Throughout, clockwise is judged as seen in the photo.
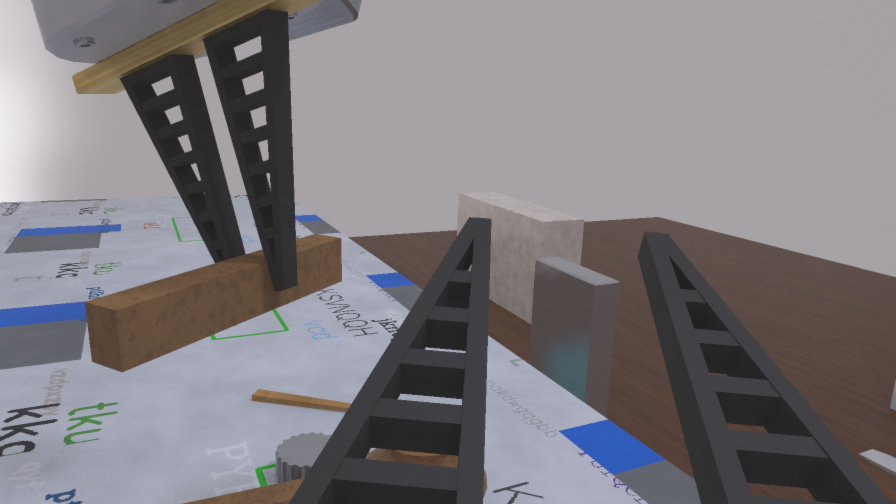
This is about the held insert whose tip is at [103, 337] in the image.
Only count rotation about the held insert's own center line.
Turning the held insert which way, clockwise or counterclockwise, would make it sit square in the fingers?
counterclockwise
